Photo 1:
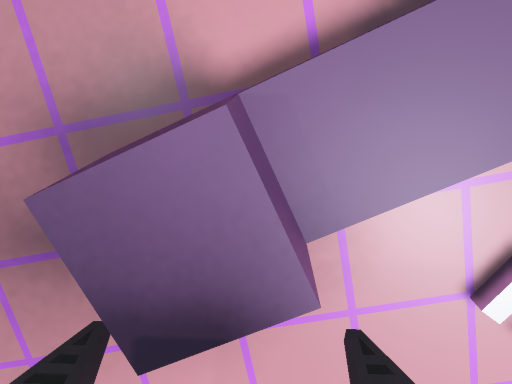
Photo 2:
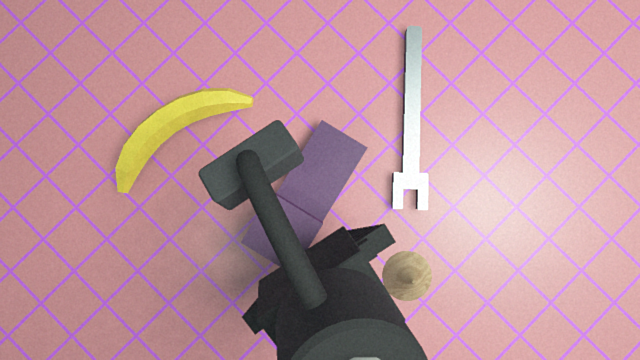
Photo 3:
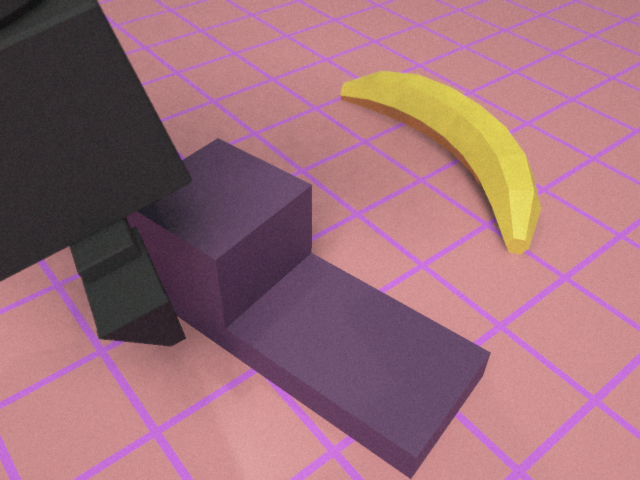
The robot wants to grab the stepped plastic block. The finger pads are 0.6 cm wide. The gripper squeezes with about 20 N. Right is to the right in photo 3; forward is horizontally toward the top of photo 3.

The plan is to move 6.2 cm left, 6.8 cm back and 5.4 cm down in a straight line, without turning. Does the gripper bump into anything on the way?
Yes
